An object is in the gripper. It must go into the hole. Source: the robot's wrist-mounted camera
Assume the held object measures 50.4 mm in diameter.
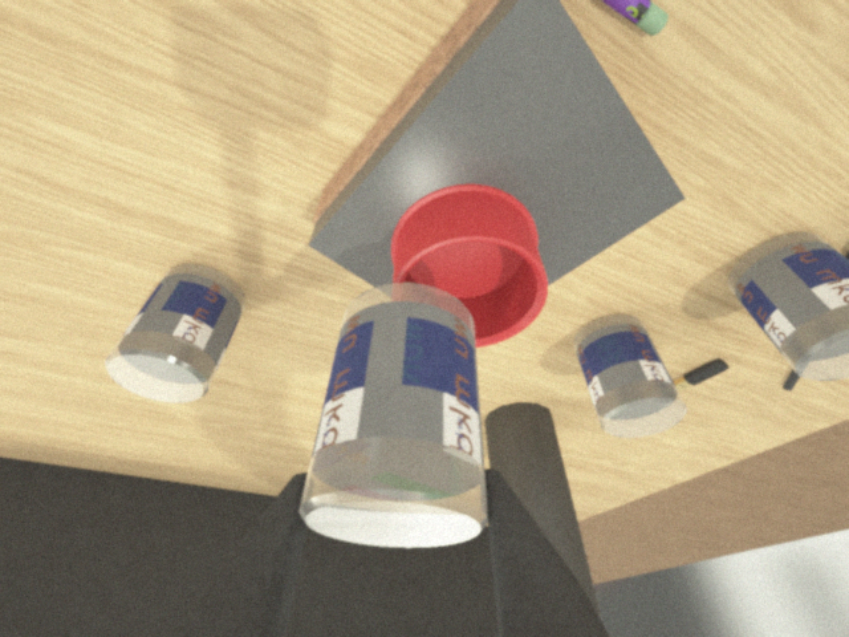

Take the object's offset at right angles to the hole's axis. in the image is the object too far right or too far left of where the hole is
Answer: too far left
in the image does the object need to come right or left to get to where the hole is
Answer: right
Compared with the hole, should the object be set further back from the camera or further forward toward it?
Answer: Further forward
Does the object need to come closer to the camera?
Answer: Yes.
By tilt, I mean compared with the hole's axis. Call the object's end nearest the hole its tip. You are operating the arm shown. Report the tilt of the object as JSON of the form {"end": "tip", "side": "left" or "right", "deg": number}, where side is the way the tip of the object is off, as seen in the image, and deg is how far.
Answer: {"end": "tip", "side": "right", "deg": 2}
